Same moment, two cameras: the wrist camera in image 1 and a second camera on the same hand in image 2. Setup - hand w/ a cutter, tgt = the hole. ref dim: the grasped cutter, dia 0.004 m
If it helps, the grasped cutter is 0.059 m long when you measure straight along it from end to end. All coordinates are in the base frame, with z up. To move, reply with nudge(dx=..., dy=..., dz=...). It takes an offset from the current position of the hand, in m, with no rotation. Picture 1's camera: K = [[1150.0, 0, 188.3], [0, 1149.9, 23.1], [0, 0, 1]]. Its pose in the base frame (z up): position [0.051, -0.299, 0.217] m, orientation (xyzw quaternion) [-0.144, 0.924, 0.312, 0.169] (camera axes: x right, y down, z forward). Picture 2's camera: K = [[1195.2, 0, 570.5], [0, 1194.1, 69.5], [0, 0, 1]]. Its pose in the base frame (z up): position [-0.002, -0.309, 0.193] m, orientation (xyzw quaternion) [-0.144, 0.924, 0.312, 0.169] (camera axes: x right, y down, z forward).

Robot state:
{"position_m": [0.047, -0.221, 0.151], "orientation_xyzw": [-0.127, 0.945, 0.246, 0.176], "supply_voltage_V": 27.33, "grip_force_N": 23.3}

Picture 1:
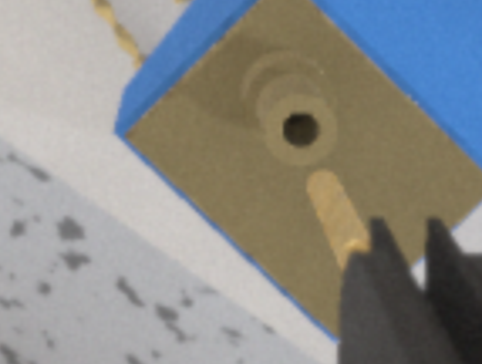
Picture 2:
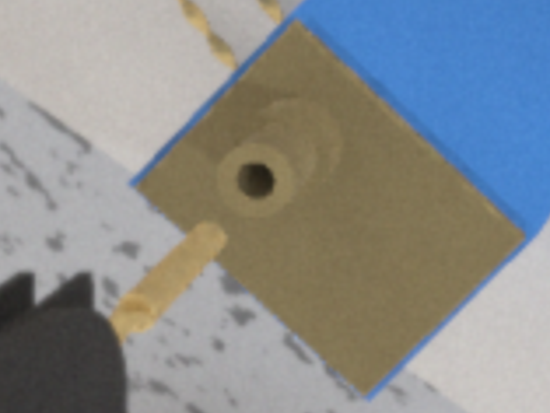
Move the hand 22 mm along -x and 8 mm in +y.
nudge(dx=-0.022, dy=0.008, dz=0.000)
